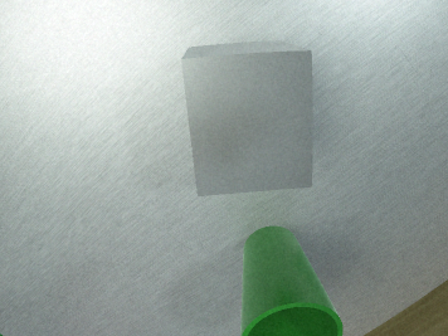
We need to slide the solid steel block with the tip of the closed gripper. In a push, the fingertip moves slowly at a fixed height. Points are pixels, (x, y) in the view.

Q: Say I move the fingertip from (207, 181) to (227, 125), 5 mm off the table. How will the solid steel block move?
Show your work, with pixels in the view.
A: In the view, it goes mostly up.
The center of mass is at (244, 107). Projected to the push's height, it's at (239, 95).
The push's line passes through the center of mass.
Pushing up, through the center of mass, slides it with almost no turn.
Answer: It slides along with almost no turn.
